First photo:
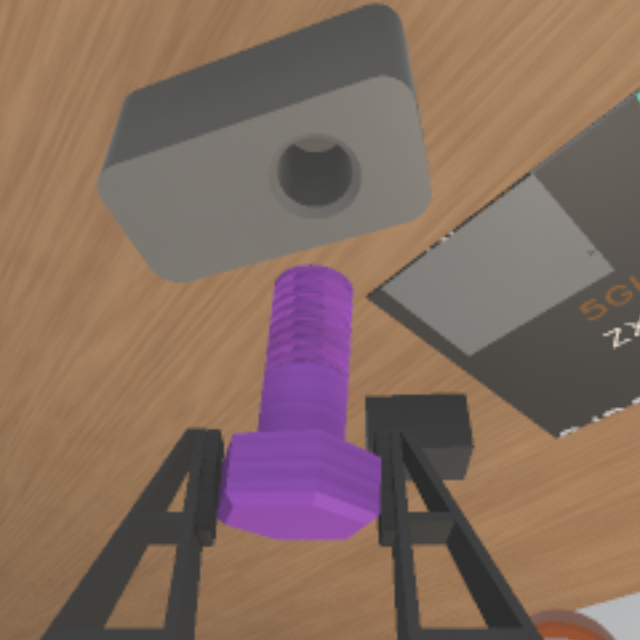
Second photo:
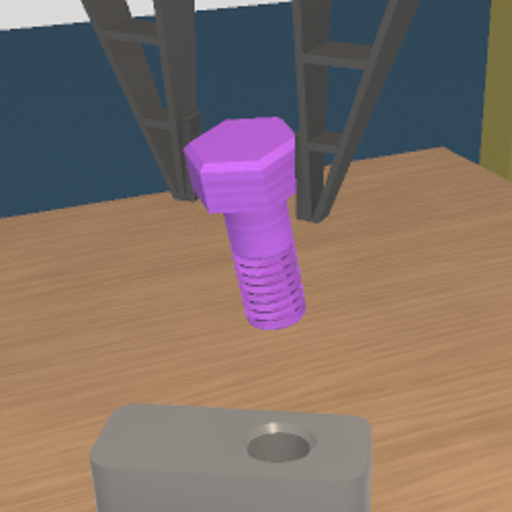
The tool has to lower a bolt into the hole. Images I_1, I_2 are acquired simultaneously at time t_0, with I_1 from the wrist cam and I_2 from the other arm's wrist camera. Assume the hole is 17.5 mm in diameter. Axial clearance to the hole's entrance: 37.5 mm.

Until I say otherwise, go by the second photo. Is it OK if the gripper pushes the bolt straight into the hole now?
Not yet. Swing the bolt's rear end 8° to the right and 8° away from the viewer, pivoting on its tip. Shift the bolt 0.6 mm to the left and 1.2 mm toward the viewer. Then push it straight in.
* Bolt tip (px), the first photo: (314, 289)
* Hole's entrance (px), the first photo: (315, 179)
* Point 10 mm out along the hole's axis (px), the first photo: (314, 206)
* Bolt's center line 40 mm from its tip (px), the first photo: (297, 483)
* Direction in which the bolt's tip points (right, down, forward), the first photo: [0.07, -0.93, 0.36]
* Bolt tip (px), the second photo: (276, 314)
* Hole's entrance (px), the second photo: (278, 442)
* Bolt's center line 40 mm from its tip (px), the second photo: (247, 169)
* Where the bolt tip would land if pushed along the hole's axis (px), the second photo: (280, 439)
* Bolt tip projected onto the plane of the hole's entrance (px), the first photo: (314, 173)
